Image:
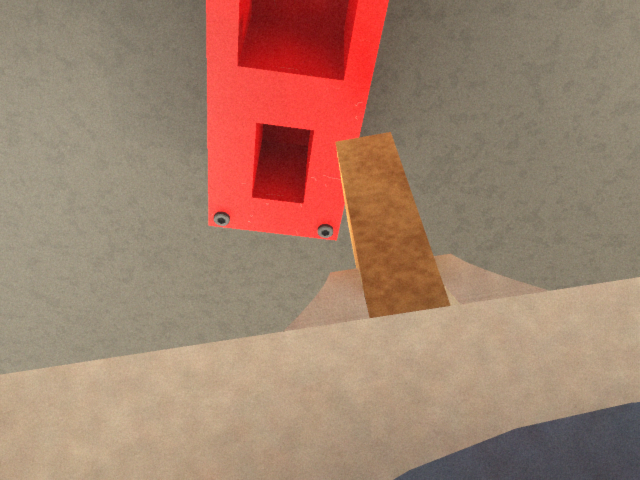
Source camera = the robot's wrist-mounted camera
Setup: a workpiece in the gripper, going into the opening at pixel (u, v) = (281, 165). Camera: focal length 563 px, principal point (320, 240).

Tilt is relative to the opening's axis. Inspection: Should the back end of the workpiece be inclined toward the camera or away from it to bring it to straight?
The back end should be inclined 5° away from the camera.
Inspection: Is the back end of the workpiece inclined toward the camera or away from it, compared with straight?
The back end is inclined 5° toward the camera.
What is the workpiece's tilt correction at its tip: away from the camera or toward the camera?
The tip needs 5° toward the camera.
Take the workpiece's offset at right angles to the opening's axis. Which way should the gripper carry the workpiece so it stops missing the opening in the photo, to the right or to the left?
It should carry it to the left.
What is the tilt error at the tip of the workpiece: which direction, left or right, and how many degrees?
Left, 6°
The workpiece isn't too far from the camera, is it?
No, it isn't.
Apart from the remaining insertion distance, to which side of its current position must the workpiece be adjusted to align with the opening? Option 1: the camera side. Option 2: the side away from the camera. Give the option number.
2
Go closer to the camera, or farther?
Farther.
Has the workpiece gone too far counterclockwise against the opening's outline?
Yes
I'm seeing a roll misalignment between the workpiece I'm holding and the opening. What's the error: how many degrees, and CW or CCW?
16° CCW
